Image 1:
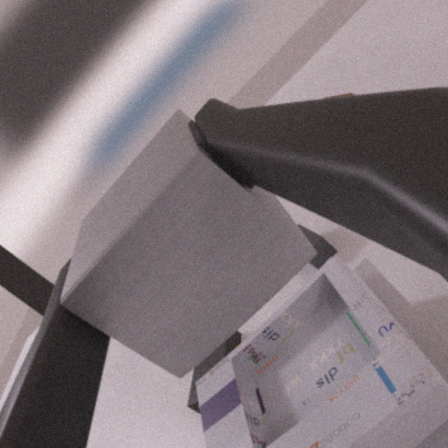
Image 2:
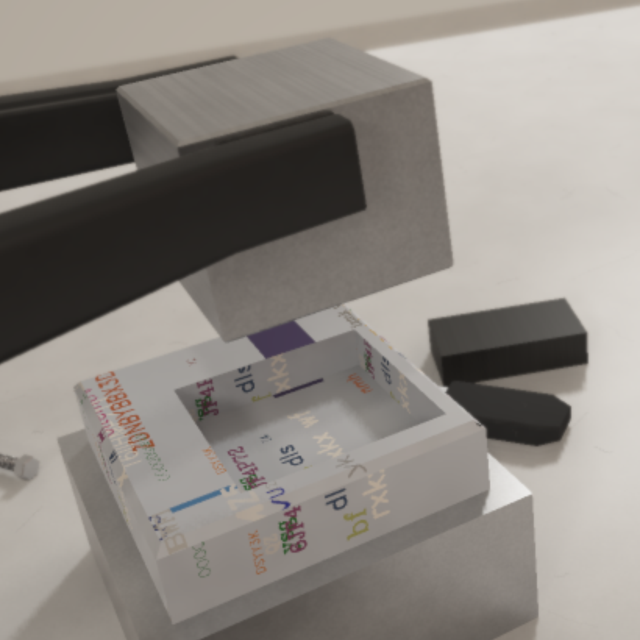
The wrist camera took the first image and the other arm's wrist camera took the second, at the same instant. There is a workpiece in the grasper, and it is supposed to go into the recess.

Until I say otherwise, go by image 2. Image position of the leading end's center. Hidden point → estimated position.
[300, 263]
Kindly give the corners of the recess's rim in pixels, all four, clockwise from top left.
[173, 389], [354, 329], [446, 413], [241, 493]
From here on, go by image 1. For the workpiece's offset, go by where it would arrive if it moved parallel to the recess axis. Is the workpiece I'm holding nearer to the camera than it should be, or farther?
It's nearer than it should be.
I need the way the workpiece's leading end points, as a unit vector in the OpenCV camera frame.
[0.76, 0.60, 0.24]
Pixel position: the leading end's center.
[231, 273]
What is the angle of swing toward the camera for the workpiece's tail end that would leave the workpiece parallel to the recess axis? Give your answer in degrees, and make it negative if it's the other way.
-1
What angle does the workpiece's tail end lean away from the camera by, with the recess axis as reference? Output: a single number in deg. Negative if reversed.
-1
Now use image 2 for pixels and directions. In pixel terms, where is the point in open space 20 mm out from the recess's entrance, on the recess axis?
[290, 320]
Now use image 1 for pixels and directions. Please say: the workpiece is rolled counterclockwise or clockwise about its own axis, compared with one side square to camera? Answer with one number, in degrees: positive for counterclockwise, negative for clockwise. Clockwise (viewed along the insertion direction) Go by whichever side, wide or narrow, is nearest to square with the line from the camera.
-17
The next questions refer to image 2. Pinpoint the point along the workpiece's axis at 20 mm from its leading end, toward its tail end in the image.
[281, 166]
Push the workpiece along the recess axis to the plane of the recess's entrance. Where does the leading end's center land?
[324, 417]
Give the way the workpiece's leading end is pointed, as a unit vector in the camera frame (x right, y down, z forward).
[0.11, 0.88, 0.46]
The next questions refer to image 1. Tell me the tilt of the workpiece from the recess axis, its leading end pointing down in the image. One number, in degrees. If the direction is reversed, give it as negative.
-1
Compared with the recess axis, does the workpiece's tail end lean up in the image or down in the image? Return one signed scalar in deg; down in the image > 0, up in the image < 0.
1
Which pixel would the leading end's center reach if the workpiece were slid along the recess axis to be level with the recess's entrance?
[313, 338]
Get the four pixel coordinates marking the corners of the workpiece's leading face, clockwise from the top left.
[267, 187], [316, 255], [184, 376], [173, 285]
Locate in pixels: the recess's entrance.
[294, 358]
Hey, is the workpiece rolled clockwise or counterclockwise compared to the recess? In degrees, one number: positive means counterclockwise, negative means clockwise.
-1
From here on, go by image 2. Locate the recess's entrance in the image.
[304, 401]
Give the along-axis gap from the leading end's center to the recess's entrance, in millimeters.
36.0 mm
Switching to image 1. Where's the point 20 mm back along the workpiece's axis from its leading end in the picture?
[174, 231]
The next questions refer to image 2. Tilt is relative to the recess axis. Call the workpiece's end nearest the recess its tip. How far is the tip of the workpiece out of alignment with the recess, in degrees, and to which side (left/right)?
2 degrees, right
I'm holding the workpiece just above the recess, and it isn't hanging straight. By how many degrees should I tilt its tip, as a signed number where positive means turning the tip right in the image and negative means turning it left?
-2°
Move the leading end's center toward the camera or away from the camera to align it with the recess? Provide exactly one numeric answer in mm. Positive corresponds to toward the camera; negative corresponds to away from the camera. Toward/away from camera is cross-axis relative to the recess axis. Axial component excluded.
-7.6
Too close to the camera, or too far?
Too close.
